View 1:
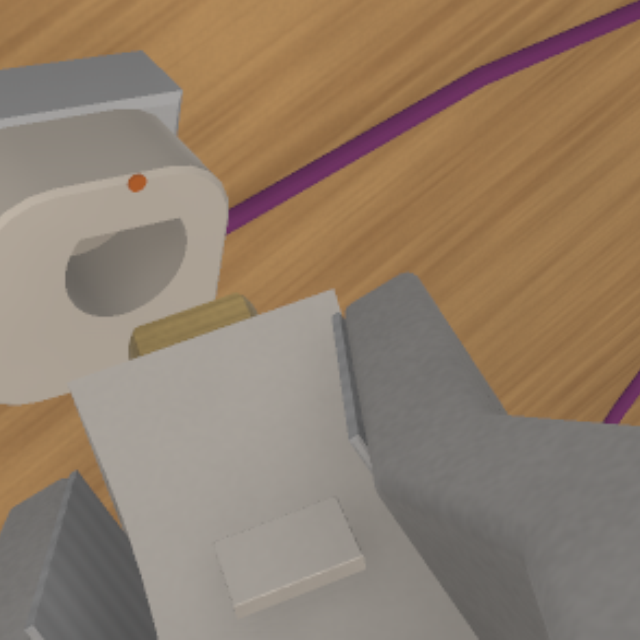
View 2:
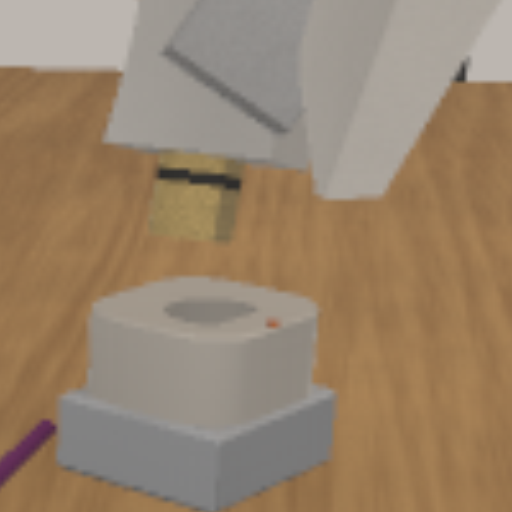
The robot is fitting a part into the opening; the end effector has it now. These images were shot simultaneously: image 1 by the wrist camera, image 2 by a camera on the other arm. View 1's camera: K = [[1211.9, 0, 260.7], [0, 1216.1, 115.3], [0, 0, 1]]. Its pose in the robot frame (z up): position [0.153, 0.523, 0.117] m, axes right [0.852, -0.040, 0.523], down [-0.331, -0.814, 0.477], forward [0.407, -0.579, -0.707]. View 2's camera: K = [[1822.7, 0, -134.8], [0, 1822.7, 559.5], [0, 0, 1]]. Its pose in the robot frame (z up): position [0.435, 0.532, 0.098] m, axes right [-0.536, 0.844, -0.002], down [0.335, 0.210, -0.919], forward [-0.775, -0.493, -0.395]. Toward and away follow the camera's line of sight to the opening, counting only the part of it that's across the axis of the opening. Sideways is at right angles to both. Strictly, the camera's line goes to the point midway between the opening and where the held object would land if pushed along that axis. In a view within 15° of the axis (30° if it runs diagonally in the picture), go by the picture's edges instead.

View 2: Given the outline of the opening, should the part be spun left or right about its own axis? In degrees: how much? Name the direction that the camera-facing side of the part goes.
left, 19 degrees

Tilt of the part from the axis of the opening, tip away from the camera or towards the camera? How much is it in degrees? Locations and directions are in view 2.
towards, 13 degrees

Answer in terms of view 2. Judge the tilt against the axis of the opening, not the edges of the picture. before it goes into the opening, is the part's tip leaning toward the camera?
yes

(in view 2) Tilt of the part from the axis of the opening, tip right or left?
left

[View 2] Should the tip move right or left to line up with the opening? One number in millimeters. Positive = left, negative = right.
-3.5
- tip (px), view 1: (193, 335)
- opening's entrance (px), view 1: (127, 261)
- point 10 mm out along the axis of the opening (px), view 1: (171, 316)
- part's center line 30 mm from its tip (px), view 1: (287, 582)
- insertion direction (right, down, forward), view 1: [-0.52, -0.48, 0.71]
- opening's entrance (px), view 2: (214, 311)
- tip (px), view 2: (195, 239)
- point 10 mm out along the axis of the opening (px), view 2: (219, 244)
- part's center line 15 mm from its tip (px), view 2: (212, 133)
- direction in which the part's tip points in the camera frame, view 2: [-0.13, 0.97, 0.20]
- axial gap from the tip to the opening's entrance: 10.7 mm
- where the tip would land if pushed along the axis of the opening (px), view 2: (190, 311)
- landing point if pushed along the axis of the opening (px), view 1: (145, 275)

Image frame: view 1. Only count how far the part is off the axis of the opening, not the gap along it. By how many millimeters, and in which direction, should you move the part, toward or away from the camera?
3.5 mm toward the camera

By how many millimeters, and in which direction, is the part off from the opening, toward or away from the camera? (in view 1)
3.5 mm away from the camera
